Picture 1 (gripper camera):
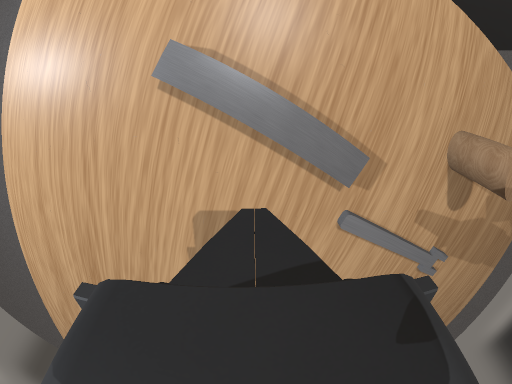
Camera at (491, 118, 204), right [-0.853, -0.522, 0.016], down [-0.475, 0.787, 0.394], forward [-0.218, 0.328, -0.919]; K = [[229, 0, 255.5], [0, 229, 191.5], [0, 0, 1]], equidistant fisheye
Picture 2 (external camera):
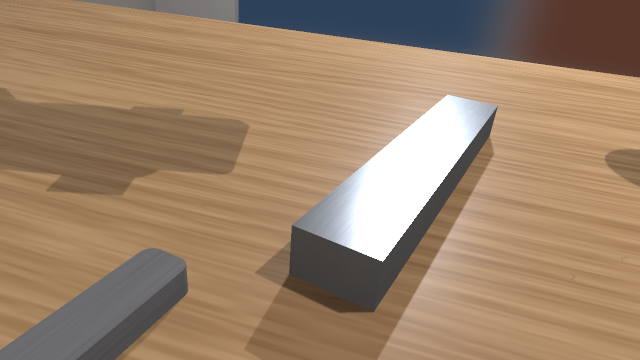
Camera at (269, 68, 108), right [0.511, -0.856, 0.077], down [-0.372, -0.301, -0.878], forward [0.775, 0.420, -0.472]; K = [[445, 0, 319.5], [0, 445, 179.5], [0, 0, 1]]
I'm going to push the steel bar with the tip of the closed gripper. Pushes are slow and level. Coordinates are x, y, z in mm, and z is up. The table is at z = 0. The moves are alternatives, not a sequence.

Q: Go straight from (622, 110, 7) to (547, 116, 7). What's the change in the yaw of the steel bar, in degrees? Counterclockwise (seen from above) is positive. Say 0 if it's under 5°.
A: 0

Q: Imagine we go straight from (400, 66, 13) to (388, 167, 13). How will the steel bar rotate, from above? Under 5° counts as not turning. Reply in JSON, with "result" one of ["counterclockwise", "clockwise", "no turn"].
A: {"result": "clockwise"}

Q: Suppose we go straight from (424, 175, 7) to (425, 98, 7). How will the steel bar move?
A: It slides, and turns counterclockwise by about 25° (seen from above).

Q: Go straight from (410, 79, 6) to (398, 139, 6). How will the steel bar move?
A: It slides, and turns clockwise by about 20° (seen from above).
